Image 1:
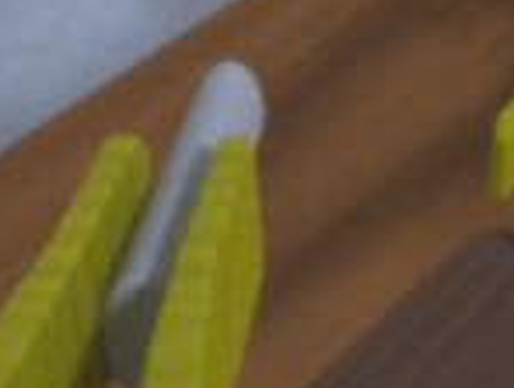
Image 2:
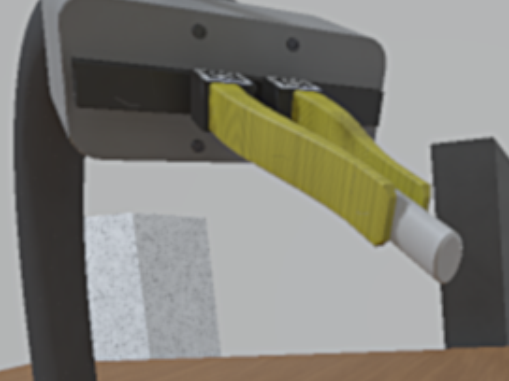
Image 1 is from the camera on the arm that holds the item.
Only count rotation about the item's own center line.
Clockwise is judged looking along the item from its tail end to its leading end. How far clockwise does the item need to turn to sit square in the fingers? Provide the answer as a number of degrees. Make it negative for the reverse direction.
-4
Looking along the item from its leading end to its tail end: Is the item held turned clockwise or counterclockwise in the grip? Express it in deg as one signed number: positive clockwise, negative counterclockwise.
-4
